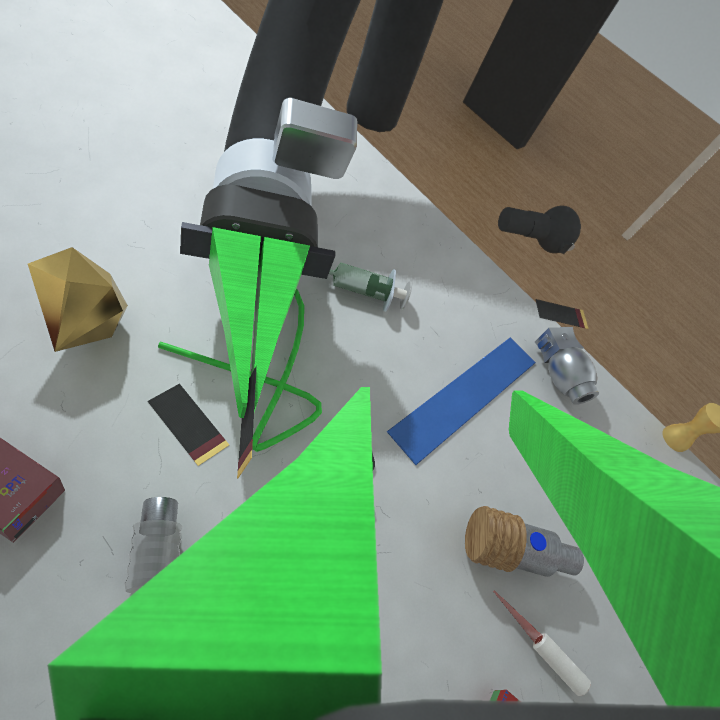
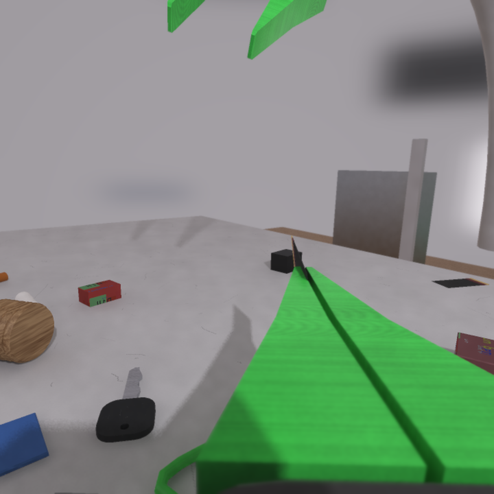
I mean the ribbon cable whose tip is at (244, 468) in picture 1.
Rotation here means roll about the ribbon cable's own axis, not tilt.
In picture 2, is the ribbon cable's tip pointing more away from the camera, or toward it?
Away

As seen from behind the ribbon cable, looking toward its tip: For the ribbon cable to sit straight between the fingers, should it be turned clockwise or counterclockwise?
Clockwise

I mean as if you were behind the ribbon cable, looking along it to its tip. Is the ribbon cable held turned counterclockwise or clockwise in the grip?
Counterclockwise
